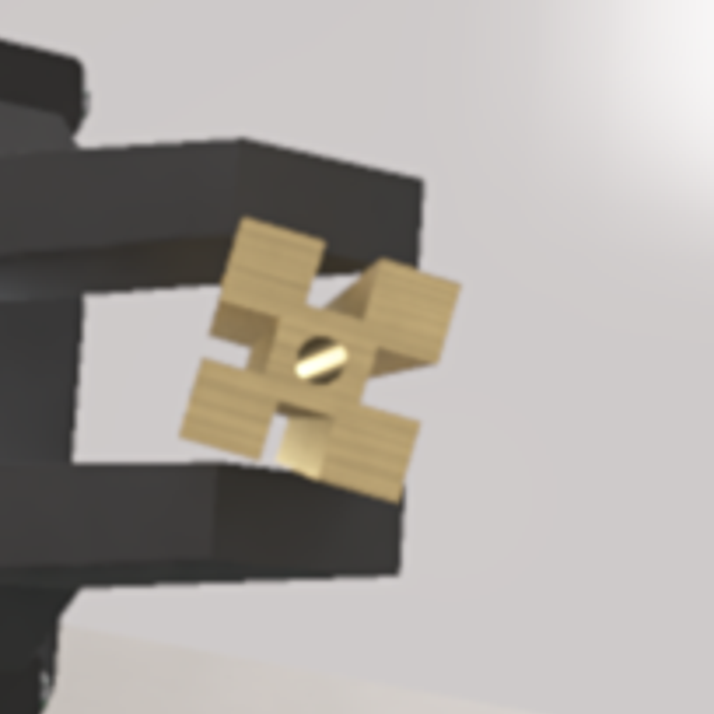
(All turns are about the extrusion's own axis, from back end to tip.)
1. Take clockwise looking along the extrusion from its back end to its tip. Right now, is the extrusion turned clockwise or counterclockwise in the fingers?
counterclockwise

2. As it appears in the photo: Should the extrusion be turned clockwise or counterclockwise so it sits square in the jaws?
counterclockwise
